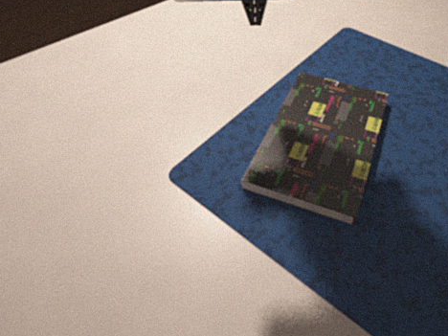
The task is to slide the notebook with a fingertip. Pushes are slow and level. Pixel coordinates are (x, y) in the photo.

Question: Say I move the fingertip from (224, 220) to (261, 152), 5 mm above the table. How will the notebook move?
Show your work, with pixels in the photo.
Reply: In the photo, it goes mostly up.
The center of mass is at (322, 136).
The push's line passes left of the center of mass.
Pushing up, left of the center of mass, turns it clockwise.
Answer: It slides, and turns clockwise by about 15° (seen from above).
